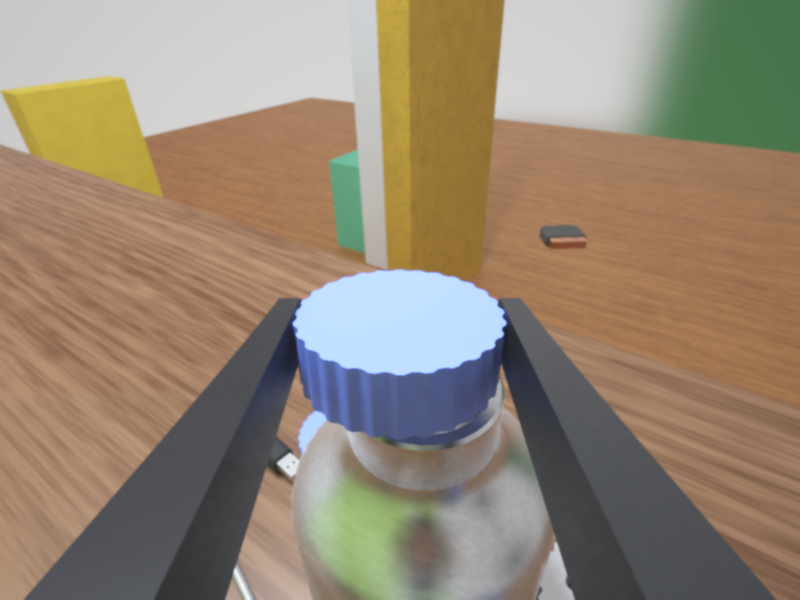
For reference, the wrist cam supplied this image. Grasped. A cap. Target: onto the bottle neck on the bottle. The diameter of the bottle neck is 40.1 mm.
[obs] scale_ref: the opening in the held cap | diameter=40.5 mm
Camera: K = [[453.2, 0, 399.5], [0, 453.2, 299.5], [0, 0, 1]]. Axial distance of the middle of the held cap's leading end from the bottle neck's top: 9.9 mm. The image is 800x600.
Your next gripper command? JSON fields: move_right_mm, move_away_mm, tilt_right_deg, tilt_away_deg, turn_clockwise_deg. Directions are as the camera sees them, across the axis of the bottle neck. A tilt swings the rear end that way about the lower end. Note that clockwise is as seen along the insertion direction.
{"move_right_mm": 5.6, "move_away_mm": 5.6, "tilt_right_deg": -1, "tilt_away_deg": -6, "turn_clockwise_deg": 0}
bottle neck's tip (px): (423,382)
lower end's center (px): (399,368)
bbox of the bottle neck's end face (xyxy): [347, 334, 501, 445]
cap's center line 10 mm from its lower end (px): (399,330)
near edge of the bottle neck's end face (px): (425,445)
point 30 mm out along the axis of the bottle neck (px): (424,279)
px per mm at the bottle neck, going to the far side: 2.8
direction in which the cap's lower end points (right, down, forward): [0.00, 0.89, 0.46]
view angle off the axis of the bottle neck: 45.9°
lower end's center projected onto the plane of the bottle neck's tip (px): (400,398)
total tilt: 6.6°
